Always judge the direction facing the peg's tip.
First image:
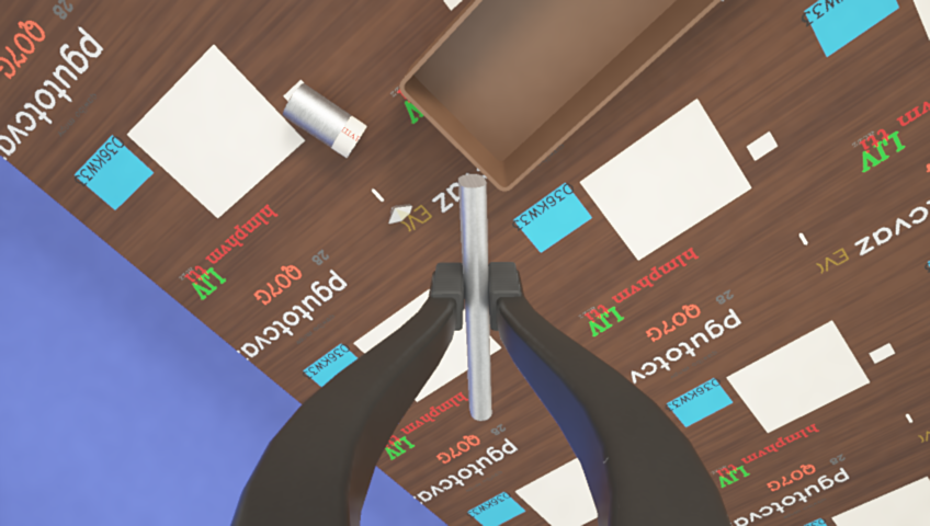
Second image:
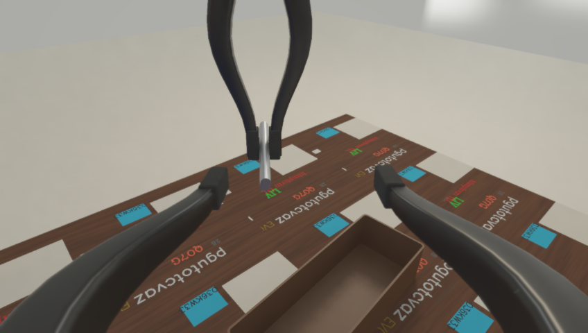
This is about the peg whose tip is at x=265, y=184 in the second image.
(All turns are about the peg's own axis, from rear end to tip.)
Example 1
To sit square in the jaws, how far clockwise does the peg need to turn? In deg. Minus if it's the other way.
-10
